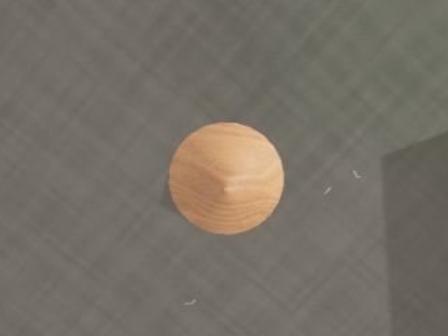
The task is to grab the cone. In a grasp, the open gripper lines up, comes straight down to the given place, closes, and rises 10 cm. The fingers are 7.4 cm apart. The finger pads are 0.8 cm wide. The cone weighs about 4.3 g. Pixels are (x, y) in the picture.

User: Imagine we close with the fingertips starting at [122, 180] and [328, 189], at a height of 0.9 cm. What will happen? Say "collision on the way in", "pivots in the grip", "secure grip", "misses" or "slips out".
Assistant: slips out
